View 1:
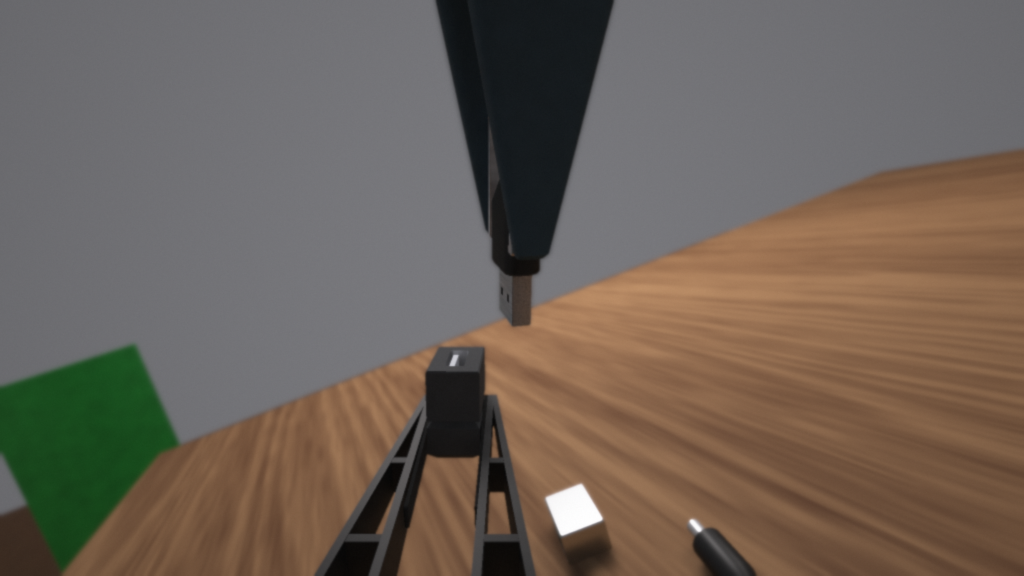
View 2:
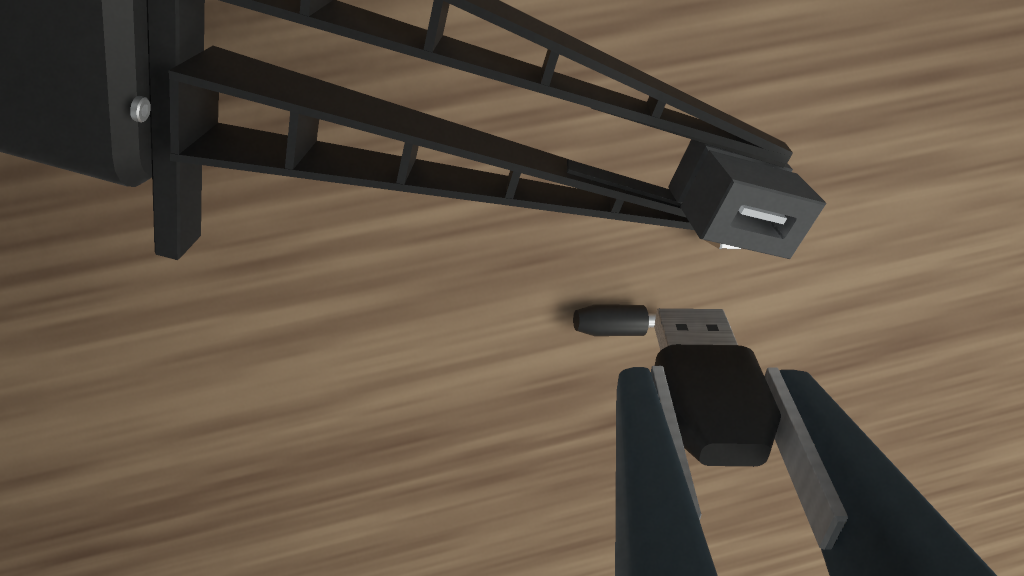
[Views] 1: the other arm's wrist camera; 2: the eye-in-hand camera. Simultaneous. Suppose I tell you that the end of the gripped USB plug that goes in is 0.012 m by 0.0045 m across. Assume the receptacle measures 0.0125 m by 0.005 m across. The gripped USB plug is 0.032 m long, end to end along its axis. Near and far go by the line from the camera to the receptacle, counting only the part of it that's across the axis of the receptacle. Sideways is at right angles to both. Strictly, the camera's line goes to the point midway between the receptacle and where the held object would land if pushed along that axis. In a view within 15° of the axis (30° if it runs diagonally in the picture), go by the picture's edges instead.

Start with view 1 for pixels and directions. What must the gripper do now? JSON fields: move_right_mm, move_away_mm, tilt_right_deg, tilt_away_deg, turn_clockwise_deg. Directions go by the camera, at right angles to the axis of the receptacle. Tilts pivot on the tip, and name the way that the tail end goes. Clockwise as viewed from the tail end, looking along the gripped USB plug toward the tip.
{"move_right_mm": -14.1, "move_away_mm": 15.1, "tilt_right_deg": 0, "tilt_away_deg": 6, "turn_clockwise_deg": 17}
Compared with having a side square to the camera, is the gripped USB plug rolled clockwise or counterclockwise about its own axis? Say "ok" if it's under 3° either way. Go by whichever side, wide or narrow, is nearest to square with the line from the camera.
Counterclockwise
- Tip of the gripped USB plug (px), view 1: (514, 317)
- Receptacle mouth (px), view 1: (457, 357)
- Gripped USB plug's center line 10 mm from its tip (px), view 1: (514, 275)
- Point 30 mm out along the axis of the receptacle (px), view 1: (455, 244)
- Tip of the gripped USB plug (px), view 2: (688, 317)
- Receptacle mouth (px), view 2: (763, 222)
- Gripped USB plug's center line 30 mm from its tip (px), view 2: (731, 444)
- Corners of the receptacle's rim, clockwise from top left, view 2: (741, 204), (797, 218), (784, 239), (729, 226)
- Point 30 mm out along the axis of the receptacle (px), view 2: (841, 320)
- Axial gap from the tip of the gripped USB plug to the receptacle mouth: 14.7 mm
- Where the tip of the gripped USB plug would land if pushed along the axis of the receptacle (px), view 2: (665, 271)
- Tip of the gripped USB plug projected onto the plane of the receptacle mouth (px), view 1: (514, 377)
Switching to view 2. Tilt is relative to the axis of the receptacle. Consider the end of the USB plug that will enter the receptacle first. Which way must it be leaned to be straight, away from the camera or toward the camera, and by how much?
Toward the camera, 5°
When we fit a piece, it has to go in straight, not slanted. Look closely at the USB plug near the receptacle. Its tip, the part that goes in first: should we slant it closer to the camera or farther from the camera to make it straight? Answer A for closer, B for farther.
A
